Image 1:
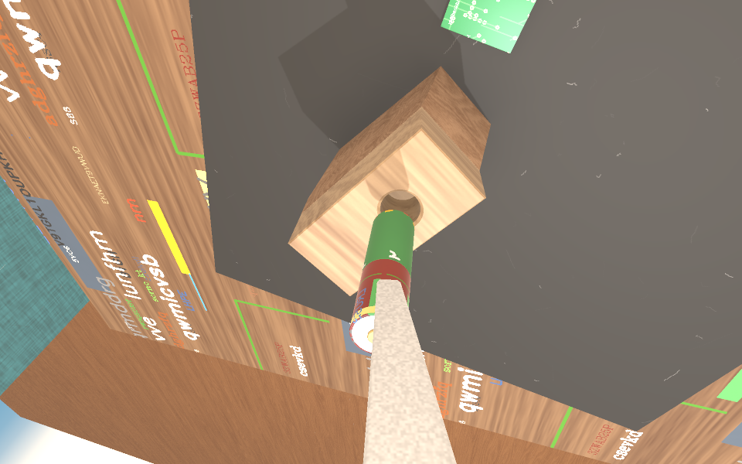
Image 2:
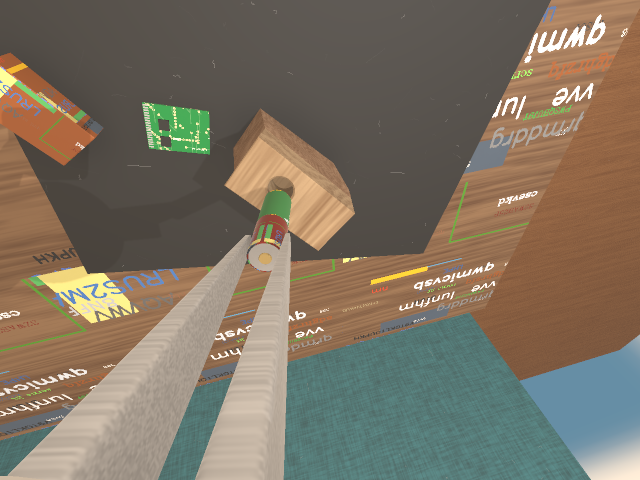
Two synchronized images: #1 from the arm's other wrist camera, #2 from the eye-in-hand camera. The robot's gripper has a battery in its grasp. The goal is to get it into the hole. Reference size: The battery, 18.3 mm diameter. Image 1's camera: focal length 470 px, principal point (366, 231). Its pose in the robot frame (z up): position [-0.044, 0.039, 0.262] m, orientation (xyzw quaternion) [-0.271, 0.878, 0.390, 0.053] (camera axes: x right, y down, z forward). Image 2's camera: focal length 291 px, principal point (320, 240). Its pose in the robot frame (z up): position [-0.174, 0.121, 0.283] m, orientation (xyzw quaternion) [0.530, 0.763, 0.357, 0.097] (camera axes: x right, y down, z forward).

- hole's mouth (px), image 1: (400, 210)
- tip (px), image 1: (393, 227)
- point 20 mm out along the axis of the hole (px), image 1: (398, 232)
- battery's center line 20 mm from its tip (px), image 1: (389, 254)
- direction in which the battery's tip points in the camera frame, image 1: [0.13, -0.53, 0.84]
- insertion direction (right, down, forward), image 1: [0.10, -0.52, 0.85]
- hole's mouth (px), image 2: (280, 190)
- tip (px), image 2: (277, 202)
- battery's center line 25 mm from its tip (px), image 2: (274, 219)
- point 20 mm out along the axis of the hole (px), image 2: (276, 201)
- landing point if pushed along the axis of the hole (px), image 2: (280, 193)
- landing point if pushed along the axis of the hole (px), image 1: (395, 209)
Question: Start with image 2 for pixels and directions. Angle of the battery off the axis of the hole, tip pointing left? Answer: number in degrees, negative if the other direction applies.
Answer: 1
